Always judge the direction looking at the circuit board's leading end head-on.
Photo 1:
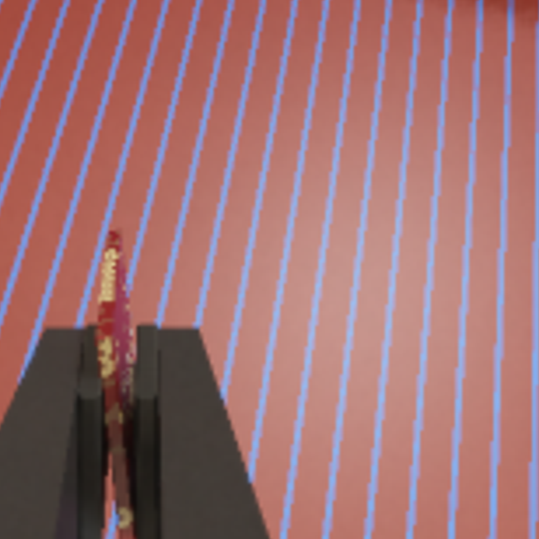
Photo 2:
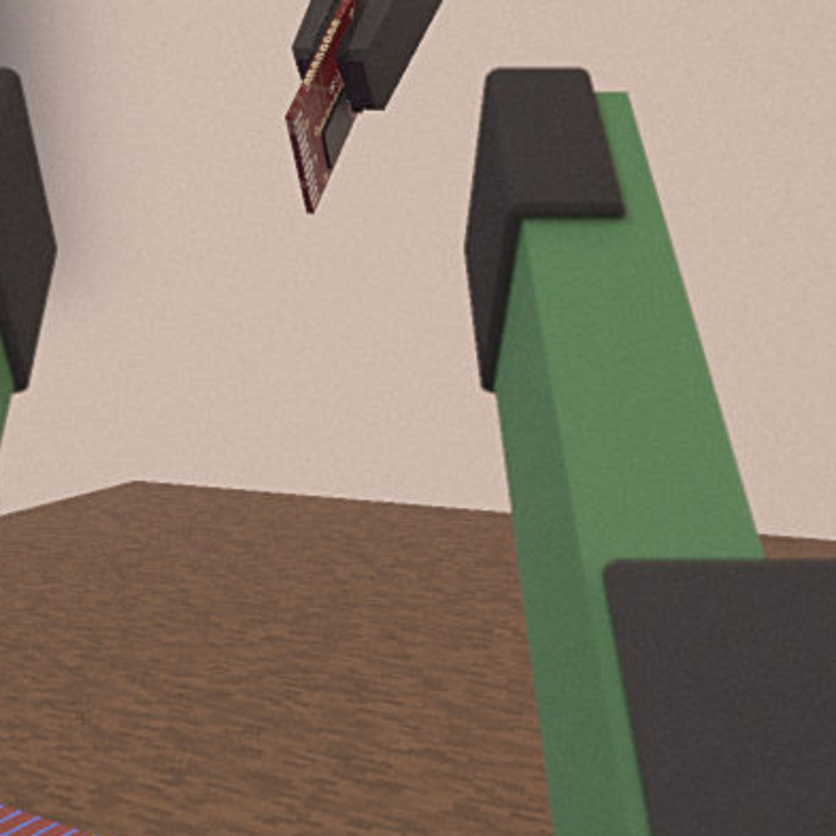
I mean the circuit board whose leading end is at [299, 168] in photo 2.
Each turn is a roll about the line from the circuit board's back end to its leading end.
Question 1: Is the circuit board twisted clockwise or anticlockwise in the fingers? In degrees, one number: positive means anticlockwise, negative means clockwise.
-6
